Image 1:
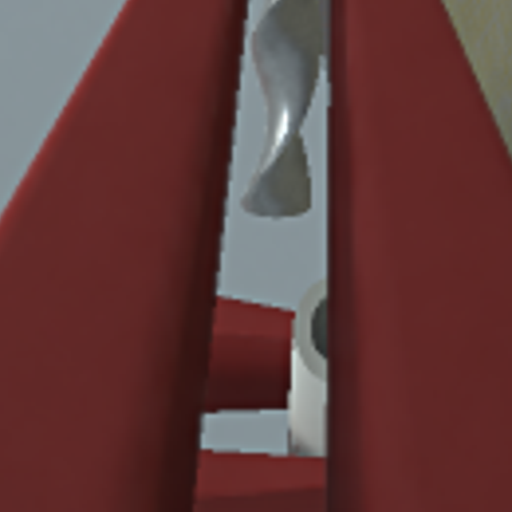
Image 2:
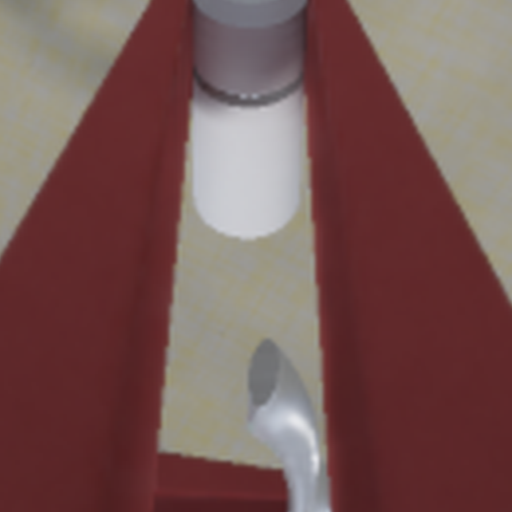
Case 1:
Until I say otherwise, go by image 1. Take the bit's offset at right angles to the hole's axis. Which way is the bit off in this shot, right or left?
It's off to the left.
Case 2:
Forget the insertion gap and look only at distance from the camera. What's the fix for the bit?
Move it toward the camera.
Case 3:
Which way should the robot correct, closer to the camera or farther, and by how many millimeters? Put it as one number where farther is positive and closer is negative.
-2.7 mm
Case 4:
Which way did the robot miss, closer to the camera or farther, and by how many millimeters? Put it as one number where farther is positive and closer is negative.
+2.7 mm
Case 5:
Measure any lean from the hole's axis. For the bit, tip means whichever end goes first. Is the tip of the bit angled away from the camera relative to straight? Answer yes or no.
no
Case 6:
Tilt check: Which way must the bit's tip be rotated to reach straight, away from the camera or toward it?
The tip must be rotated 15° away from the camera.
